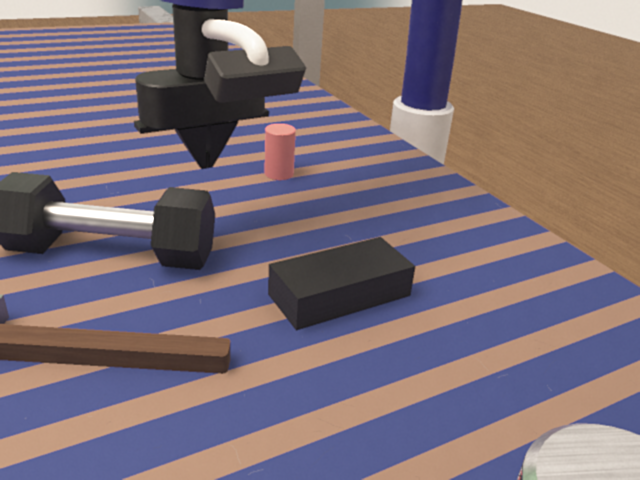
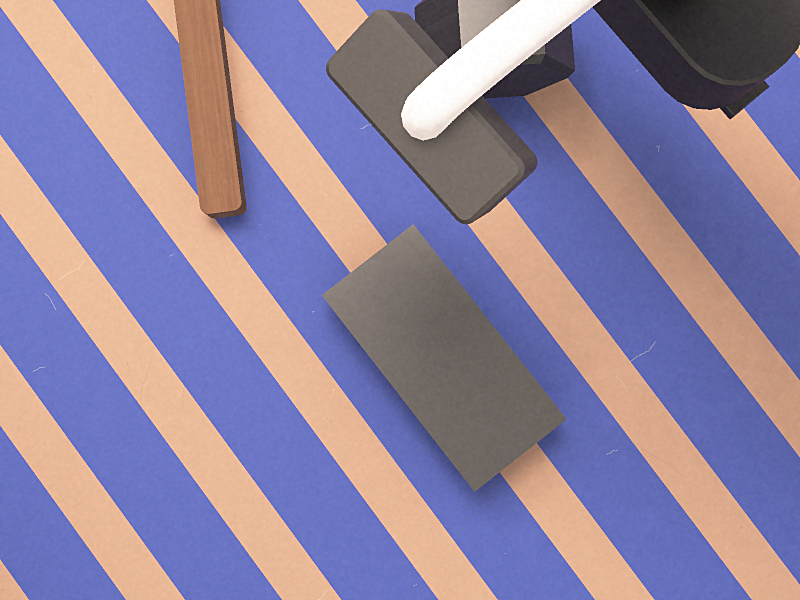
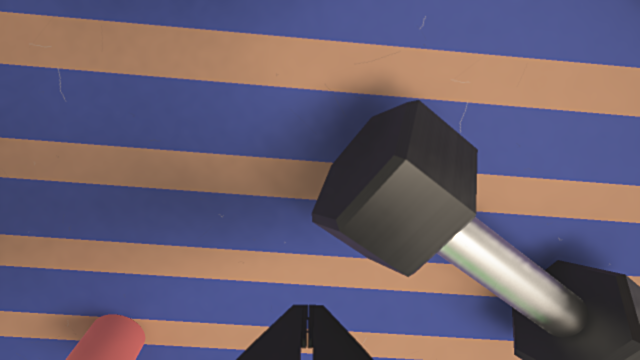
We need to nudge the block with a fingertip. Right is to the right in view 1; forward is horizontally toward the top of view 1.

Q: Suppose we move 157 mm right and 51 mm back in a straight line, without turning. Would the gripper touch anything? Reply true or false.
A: false
